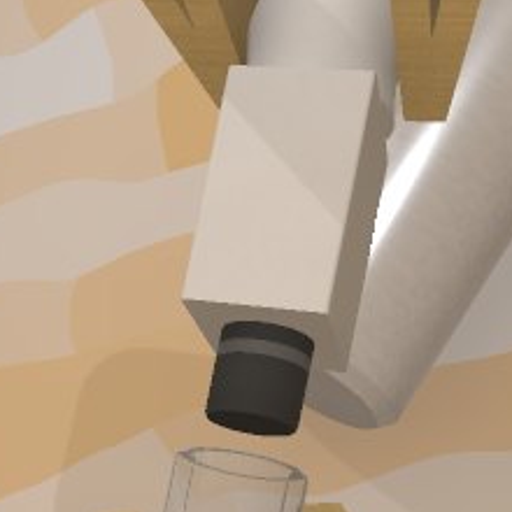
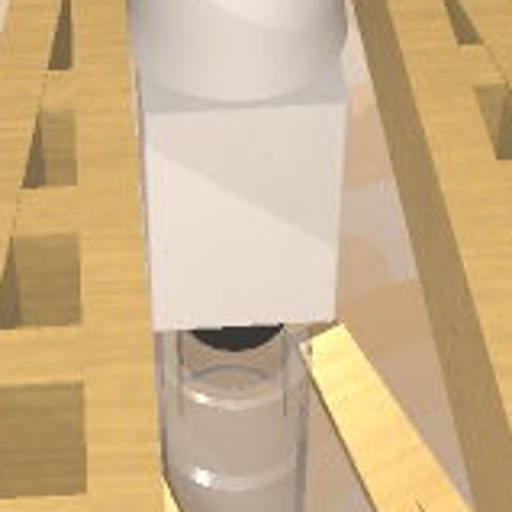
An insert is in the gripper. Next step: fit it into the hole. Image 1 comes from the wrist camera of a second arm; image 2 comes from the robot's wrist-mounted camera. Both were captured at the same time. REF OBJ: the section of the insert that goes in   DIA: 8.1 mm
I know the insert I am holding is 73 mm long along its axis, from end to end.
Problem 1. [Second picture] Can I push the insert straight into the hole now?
Yes. It's lined up and straight, so guide it straight in.
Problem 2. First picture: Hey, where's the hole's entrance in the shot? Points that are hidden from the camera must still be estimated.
(242, 464)
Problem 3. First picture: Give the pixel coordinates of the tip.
(250, 424)
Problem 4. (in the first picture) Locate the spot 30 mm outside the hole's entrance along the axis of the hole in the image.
(309, 129)
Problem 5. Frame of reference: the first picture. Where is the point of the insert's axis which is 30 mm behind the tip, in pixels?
(318, 89)
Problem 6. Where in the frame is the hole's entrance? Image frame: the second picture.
(232, 339)
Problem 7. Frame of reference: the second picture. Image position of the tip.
(232, 308)
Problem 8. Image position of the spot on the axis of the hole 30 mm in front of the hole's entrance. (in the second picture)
(232, 36)
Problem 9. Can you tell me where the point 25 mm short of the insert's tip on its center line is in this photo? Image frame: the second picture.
(232, 53)
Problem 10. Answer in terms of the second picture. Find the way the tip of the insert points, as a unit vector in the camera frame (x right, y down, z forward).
[0.06, 0.79, 0.61]
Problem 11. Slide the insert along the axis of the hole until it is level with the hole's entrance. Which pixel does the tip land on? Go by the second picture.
(232, 339)
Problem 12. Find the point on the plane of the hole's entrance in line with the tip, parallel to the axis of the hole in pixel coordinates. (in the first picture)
(242, 464)
